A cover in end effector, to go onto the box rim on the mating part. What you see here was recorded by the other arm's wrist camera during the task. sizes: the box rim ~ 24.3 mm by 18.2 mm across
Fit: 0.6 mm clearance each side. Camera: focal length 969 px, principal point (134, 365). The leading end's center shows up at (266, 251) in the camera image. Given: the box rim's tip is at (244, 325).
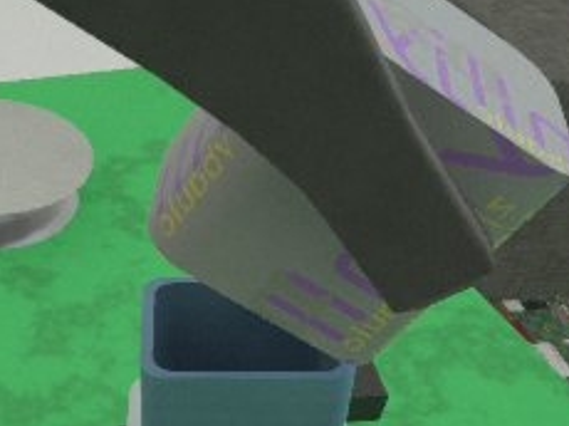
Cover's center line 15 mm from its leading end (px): (353, 153)
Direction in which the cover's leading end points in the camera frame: [-0.49, 0.58, 0.65]
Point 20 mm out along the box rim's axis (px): (254, 177)
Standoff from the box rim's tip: 10 mm
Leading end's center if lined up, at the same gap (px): (249, 252)
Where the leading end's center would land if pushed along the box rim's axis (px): (260, 323)
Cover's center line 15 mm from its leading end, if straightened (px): (276, 129)

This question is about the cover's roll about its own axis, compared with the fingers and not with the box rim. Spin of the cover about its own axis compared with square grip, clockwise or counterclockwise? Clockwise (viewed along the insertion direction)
Clockwise

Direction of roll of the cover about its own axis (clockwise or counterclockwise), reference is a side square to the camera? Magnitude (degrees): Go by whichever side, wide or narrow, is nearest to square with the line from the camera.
20.3 deg counterclockwise

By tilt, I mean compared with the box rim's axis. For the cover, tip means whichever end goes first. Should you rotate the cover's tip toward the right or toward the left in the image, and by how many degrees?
Toward the right, 31.3°

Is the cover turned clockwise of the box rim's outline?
Yes.

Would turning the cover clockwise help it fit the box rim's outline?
No.

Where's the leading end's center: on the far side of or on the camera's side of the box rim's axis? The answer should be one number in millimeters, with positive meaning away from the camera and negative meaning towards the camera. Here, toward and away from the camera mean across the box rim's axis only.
0

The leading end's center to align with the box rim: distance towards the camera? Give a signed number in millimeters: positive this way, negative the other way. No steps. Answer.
0
